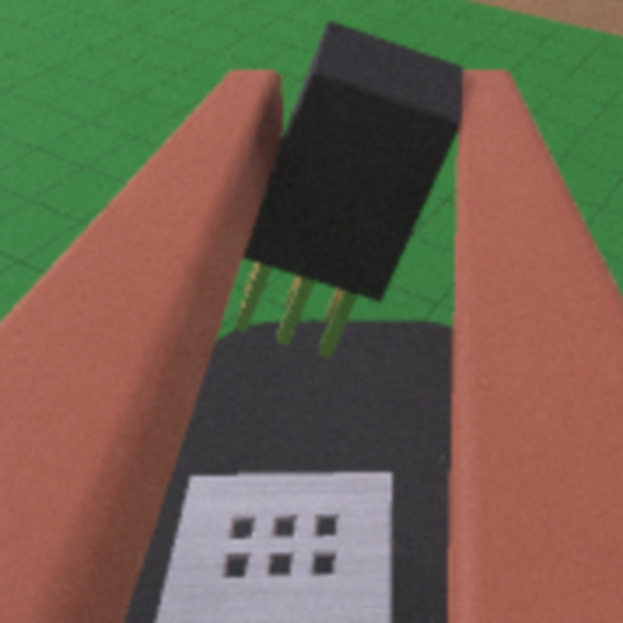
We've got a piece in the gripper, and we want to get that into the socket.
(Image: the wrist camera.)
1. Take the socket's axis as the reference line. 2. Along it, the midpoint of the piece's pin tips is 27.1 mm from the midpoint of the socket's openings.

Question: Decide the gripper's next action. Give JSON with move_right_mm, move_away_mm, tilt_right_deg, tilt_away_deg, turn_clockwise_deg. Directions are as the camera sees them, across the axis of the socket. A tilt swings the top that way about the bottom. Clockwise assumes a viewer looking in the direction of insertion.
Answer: {"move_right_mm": -0.5, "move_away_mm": -4.4, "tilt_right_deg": -18, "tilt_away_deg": 9, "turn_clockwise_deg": -3}
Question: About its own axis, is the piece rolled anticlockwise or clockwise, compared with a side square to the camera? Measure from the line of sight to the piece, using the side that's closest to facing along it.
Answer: Anticlockwise
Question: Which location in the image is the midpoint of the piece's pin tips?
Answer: (287,321)
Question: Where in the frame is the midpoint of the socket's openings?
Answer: (282,544)
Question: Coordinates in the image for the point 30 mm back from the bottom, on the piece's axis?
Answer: (372,117)
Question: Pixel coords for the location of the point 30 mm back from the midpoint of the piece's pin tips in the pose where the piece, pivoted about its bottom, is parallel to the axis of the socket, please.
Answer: (287,87)
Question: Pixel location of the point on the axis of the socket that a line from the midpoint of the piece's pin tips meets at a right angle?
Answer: (282,348)
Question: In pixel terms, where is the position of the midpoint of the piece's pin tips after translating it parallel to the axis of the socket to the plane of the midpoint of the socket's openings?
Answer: (287,512)
